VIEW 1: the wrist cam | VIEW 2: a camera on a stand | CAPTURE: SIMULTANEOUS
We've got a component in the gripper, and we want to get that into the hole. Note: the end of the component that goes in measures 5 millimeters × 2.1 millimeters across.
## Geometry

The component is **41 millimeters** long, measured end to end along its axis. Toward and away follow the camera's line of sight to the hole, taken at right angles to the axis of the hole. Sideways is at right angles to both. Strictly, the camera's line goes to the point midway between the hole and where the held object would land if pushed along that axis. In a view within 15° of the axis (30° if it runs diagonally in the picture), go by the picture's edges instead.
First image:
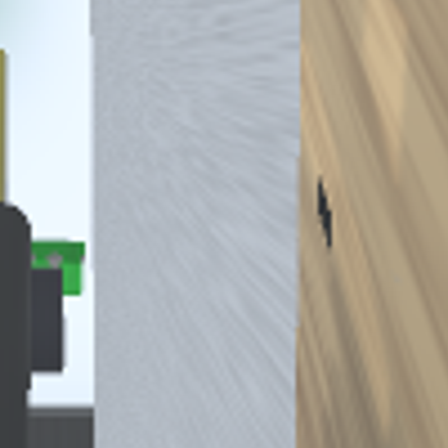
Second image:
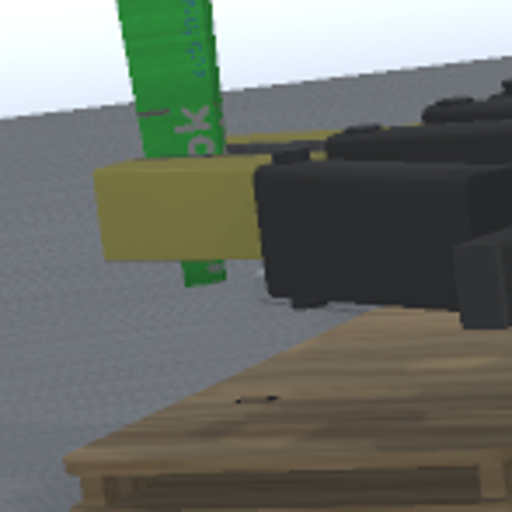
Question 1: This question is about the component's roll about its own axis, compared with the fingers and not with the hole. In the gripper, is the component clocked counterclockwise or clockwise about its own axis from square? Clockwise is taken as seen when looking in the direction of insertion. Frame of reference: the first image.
Counterclockwise
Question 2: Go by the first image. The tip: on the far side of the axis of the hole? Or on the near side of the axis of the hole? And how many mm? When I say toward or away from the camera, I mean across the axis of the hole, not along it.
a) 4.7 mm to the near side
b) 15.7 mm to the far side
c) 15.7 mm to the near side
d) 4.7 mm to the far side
d
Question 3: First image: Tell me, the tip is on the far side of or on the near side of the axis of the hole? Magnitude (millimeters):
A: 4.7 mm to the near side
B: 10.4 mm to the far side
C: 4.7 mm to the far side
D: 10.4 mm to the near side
C
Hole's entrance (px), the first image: x=324, y=213
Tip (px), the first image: x=83, y=267
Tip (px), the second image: x=205, y=284
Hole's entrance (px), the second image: x=256, y=399
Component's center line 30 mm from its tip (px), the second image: x=170, y=45
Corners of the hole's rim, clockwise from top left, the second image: x=231, y=402, x=241, y=398, x=282, y=396, x=272, y=401
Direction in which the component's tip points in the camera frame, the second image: [0.15, 0.98, 0.11]
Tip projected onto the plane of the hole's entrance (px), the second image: x=221, y=408
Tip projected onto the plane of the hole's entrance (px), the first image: x=318, y=267
